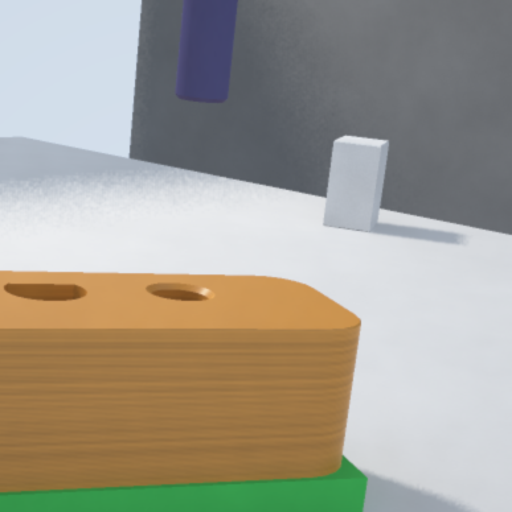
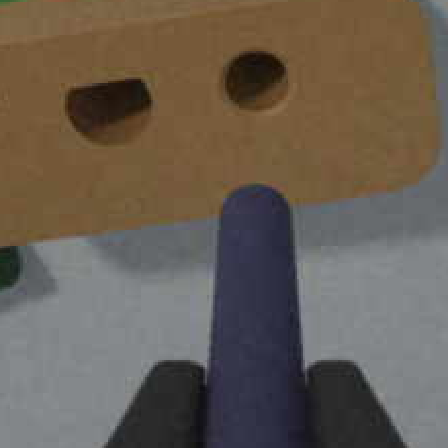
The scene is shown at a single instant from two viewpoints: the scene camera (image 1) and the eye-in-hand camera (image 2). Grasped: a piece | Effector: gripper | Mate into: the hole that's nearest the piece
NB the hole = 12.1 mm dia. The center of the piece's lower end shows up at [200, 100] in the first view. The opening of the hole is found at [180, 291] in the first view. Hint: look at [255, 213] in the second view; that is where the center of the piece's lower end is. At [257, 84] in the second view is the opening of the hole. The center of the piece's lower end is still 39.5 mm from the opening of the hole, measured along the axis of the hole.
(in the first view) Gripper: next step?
Move the piece 4 mm further from the camera. Then guide it straight in.
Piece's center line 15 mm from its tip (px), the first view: [208, 20]
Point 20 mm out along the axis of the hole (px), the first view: [189, 196]
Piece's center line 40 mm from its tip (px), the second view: [255, 427]
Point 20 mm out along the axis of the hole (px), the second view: [257, 129]
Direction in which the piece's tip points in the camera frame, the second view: [0.00, -0.29, 0.96]
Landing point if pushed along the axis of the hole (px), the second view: [255, 104]
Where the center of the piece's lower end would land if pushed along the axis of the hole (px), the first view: [181, 296]
